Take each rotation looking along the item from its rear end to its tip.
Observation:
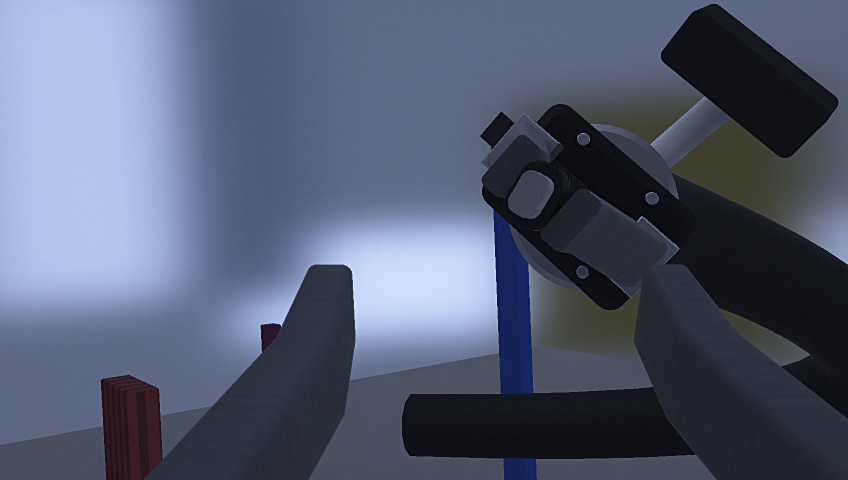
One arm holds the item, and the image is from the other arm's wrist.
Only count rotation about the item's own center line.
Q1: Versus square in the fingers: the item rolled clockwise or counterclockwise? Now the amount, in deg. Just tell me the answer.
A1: 11° clockwise
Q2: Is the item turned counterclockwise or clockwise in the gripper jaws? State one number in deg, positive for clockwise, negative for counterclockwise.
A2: 11
